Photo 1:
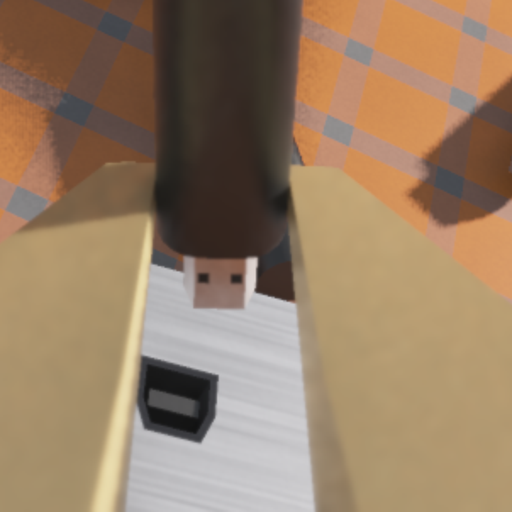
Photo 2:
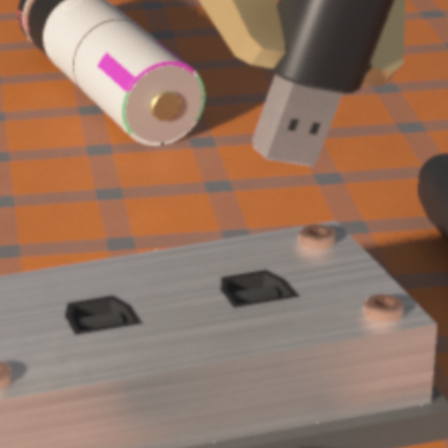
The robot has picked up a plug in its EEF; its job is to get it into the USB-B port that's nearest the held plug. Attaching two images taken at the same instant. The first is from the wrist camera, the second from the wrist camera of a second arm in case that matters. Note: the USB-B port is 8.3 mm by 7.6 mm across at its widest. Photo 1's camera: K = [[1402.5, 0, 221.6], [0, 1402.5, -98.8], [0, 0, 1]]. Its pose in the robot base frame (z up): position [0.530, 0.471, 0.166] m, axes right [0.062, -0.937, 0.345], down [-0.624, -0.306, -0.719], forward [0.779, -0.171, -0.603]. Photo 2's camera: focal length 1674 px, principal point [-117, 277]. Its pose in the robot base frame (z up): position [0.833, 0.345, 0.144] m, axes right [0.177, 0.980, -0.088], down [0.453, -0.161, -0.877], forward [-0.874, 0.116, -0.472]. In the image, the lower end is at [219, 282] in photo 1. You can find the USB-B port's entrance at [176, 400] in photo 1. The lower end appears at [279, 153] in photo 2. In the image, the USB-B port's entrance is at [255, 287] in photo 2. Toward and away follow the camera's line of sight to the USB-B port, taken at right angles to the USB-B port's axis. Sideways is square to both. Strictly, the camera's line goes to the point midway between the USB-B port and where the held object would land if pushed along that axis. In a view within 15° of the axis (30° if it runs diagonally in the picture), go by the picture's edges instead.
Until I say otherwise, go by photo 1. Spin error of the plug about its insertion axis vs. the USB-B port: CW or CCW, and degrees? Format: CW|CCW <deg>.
CCW 2.9
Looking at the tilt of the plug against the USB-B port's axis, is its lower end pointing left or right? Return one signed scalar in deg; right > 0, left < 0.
17.6
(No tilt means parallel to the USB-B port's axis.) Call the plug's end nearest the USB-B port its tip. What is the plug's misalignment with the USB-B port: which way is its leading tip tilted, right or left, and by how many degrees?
Right, 17.6 degrees
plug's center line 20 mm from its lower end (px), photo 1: [222, 163]
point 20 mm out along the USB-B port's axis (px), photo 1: [233, 310]
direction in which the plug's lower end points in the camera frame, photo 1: [-0.02, 0.78, 0.62]
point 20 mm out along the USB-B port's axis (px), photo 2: [257, 166]
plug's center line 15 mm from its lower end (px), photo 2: [315, 55]
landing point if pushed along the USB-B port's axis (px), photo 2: [275, 289]
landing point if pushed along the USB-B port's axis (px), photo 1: [156, 384]
